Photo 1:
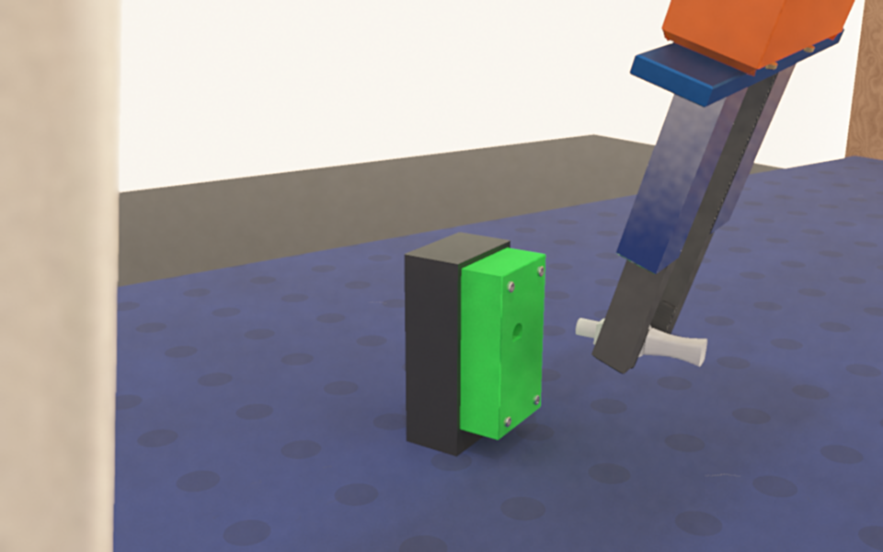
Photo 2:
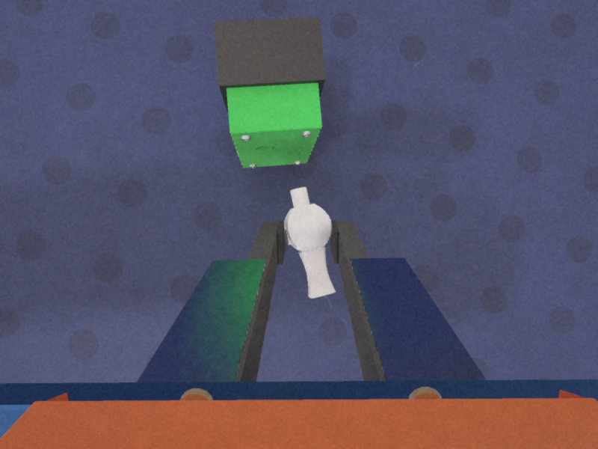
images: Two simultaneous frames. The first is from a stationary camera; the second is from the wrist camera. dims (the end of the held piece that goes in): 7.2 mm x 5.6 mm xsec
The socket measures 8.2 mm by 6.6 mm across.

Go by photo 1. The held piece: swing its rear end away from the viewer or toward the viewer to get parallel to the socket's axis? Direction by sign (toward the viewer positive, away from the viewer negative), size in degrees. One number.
+9
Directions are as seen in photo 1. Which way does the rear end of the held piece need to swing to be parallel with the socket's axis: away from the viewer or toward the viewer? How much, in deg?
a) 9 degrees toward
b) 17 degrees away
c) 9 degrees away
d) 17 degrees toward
a
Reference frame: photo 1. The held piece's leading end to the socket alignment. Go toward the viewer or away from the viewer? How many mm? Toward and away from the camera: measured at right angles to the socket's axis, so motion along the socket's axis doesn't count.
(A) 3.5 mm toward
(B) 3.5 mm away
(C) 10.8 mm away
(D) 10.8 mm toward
D
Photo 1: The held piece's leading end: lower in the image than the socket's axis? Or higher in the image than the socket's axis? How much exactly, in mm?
Higher, 7.1 mm
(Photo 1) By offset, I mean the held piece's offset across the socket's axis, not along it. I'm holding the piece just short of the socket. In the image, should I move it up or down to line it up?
down
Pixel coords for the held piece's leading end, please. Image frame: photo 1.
(578, 327)
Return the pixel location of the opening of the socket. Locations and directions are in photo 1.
(517, 333)
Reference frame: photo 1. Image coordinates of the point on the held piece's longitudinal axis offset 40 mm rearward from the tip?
(683, 348)
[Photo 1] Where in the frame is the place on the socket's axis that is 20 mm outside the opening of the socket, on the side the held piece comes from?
(564, 343)
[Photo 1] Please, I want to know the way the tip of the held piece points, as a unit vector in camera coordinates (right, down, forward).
[-0.91, -0.17, 0.38]
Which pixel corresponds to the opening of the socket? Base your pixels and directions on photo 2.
(265, 148)
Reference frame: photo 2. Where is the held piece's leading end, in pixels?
(298, 188)
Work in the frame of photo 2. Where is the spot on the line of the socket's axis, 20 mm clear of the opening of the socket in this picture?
(269, 193)
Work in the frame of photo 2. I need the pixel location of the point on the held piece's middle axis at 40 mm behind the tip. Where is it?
(318, 278)
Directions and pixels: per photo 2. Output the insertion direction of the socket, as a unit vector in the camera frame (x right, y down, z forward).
[-0.09, -1.00, 0.05]
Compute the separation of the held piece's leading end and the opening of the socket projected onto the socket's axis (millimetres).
19.4 mm
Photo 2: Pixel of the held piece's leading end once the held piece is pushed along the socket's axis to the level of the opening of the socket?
(294, 145)
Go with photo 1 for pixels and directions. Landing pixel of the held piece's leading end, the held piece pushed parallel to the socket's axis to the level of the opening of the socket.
(533, 317)
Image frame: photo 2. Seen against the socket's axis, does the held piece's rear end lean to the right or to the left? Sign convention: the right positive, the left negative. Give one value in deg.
+8
